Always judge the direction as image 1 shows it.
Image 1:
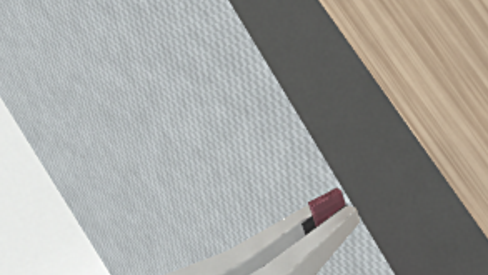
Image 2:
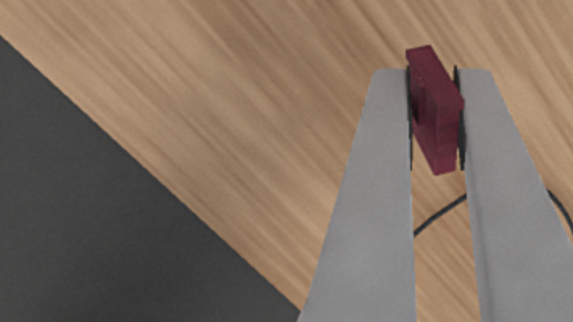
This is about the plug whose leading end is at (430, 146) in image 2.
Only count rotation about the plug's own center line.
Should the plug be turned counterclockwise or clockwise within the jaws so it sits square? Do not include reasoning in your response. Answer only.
Counterclockwise
